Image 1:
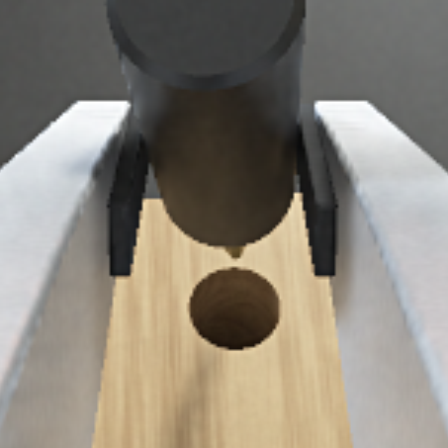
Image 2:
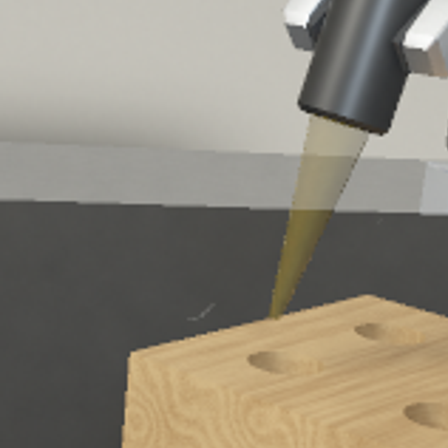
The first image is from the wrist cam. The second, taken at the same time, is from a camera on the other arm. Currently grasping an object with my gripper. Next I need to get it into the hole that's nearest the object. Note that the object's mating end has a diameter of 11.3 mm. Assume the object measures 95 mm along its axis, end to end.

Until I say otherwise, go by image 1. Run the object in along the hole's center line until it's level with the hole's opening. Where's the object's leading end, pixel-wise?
(233, 279)

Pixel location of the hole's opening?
(234, 308)

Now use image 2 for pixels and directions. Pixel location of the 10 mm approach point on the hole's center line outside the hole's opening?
(292, 312)

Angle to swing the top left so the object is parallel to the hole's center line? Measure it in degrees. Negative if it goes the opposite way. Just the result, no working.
12

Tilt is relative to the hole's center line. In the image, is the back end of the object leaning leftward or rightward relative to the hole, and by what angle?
Rightward, 12°

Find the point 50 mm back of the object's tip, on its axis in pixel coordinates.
(364, 53)

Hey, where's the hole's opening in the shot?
(285, 363)

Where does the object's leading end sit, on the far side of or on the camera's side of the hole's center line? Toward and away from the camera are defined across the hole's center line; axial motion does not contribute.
camera's side

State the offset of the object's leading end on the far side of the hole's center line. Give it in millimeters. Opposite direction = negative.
-4.1

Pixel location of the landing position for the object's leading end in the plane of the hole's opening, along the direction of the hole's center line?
(268, 367)

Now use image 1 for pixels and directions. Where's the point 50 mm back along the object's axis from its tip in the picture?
(223, 154)

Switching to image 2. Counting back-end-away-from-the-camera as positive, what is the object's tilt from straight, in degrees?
9 degrees

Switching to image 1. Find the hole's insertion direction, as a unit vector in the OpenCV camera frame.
[-0.02, 0.59, 0.80]

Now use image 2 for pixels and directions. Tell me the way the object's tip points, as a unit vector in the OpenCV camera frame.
[-0.30, 0.93, 0.21]

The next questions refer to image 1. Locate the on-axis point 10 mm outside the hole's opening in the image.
(236, 280)

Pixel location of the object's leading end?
(235, 252)

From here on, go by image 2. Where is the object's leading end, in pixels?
(274, 318)
